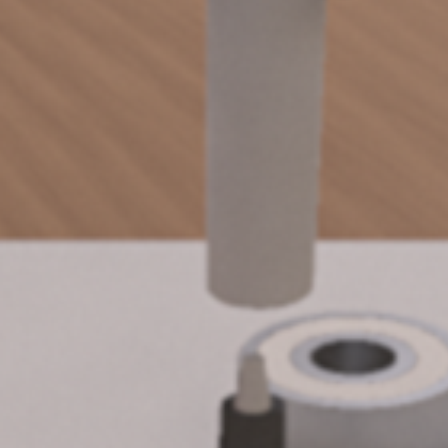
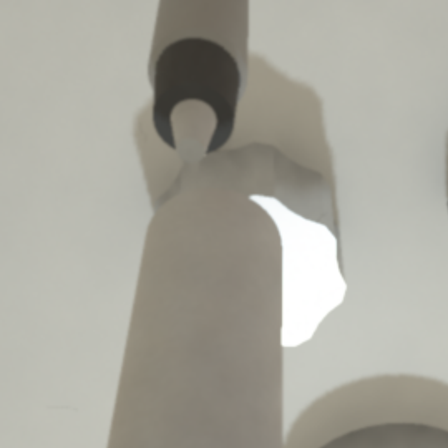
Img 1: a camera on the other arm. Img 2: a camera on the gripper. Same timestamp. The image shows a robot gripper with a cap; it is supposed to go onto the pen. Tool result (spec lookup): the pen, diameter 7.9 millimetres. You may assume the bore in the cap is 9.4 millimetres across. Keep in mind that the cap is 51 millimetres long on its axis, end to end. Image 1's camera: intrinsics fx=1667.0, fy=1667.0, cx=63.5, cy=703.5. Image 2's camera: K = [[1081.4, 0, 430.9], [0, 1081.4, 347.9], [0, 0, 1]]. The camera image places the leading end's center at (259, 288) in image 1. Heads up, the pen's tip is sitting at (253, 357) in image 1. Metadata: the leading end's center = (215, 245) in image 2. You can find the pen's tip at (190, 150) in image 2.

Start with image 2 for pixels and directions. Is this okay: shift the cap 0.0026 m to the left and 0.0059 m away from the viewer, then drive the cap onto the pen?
No. That move goes the wrong way. Move the cap 0.0026 m to the left and 0.0059 m toward the viewer. Then slide it straight on.
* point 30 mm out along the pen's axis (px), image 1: (257, 67)
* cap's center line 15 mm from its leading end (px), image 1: (262, 150)
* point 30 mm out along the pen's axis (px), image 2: (168, 386)
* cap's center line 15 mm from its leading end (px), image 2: (205, 355)
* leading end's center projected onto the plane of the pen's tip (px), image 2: (216, 212)
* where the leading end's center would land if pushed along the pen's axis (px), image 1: (259, 332)

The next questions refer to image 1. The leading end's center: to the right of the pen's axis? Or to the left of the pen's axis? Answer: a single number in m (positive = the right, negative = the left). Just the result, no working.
0.0006

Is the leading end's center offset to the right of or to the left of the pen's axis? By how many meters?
right, 0.0006 m

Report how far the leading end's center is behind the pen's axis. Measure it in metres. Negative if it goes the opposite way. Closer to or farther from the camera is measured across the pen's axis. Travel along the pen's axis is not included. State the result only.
0.0064

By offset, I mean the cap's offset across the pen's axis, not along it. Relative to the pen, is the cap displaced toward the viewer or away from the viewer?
Away from the viewer

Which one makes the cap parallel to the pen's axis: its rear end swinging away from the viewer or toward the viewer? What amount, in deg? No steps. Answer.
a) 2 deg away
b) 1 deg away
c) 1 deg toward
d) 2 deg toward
a

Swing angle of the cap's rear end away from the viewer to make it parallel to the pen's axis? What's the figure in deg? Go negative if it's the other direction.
2
